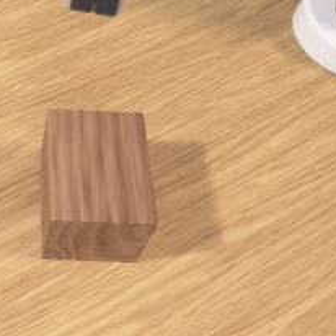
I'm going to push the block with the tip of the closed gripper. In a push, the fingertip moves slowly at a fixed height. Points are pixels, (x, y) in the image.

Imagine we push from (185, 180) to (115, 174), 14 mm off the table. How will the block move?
It slides, and turns counterclockwise by about 30° (seen from above).
